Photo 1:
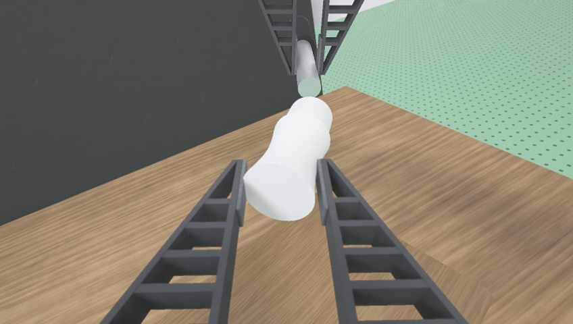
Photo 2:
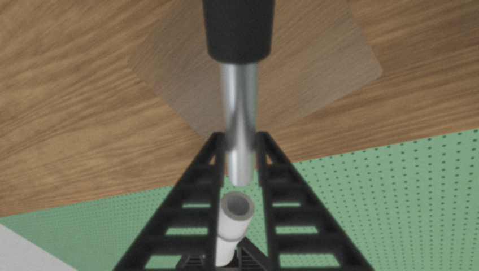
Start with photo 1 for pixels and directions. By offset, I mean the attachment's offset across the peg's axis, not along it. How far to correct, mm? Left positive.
-1.8 mm
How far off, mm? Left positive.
1.8 mm
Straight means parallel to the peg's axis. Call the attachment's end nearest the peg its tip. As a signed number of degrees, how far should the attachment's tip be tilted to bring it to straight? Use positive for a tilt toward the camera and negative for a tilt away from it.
+8°
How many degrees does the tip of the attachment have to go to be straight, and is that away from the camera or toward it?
8°, toward the camera
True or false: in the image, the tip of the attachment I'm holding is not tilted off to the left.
True
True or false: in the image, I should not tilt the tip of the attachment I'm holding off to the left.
False
